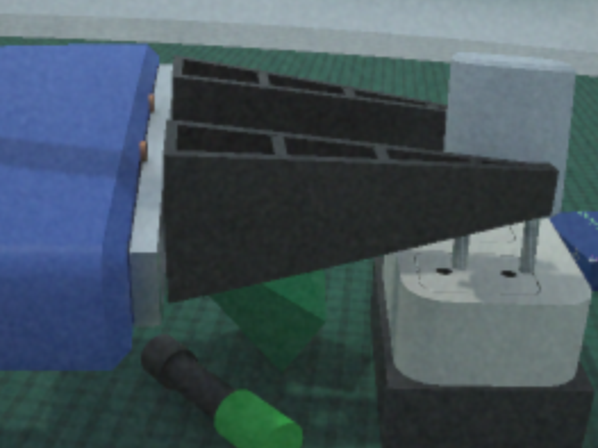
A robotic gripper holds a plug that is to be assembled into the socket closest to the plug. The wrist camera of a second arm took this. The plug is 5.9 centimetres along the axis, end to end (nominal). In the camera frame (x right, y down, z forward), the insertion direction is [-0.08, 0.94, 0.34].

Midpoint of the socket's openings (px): [476, 272]
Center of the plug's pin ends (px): [492, 270]
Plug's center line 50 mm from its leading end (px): [510, 91]
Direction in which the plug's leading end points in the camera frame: [-0.07, 0.97, 0.24]
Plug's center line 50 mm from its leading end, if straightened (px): [515, 94]
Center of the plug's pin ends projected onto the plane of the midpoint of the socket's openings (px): [490, 285]
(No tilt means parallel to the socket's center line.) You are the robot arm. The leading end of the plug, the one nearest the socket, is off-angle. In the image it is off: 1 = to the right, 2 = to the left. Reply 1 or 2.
1
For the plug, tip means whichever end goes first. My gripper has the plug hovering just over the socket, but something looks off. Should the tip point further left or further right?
Further left.
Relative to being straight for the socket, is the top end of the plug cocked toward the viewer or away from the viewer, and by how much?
Away from the viewer, 6°
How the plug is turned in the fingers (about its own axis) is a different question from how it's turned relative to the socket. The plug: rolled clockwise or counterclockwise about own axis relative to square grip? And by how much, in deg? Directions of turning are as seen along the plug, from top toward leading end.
Clockwise, 12°
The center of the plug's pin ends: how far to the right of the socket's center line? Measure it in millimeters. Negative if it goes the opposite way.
4.4
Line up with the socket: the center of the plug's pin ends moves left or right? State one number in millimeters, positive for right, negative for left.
-4.4
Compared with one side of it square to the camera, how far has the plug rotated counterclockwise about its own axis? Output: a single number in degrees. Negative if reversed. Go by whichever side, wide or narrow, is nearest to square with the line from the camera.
9
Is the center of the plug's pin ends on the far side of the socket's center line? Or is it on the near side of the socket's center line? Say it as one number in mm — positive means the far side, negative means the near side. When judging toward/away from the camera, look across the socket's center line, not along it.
-7.1
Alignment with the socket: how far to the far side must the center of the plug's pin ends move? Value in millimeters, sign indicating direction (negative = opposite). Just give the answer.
7.1
